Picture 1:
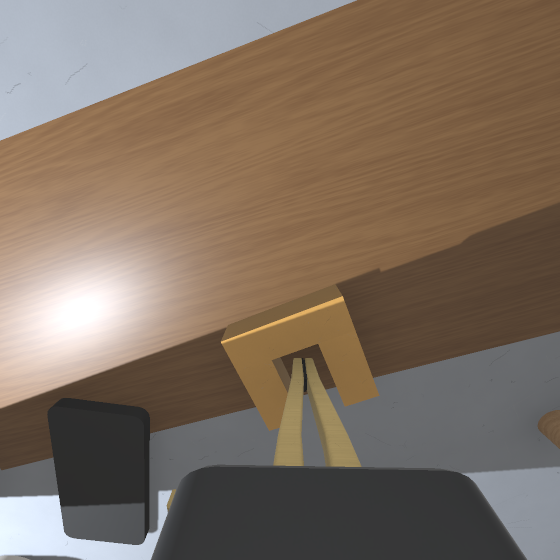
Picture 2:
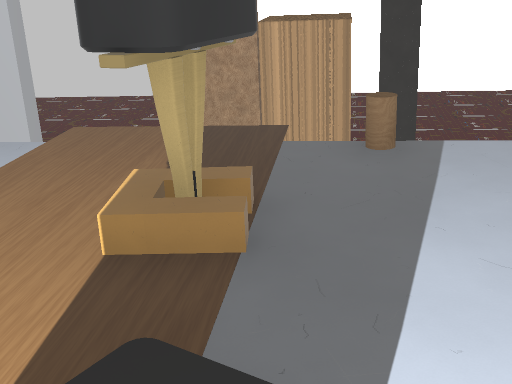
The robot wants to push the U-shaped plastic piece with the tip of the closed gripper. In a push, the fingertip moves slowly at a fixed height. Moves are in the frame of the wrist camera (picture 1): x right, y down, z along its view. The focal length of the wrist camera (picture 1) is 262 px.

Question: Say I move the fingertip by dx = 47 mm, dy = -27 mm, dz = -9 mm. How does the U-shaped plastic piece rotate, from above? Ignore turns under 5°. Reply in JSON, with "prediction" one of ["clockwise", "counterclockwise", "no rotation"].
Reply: {"prediction": "counterclockwise"}

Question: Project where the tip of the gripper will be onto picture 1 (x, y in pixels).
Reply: (378, 326)

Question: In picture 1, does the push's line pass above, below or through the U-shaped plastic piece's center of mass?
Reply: Below it
